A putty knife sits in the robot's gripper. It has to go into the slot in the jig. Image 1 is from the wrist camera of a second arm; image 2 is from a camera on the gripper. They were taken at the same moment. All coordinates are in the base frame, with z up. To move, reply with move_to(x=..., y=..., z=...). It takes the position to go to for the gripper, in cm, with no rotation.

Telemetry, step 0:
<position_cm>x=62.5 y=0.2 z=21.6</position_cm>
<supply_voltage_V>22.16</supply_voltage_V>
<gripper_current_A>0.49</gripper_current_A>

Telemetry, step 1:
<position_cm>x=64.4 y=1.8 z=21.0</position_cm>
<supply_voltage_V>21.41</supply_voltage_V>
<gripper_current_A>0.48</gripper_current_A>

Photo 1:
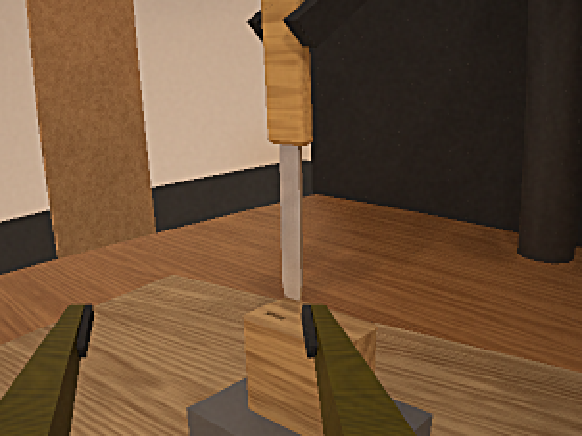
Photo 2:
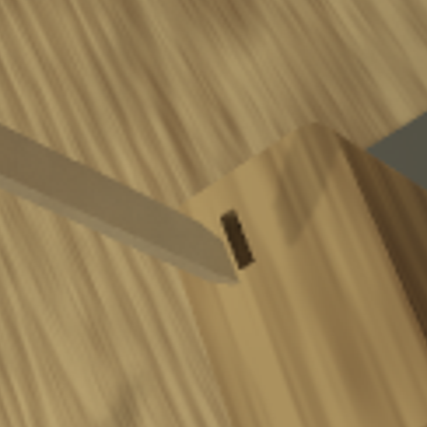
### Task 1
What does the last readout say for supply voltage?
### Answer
21.41 V
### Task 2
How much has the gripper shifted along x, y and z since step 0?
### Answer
x=1.9 y=1.6 z=-0.6
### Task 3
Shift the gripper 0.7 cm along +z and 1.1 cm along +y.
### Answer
move_to(x=64.4, y=2.9, z=21.7)
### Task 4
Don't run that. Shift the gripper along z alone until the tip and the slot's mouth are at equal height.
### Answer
move_to(x=64.4, y=1.8, z=19.9)
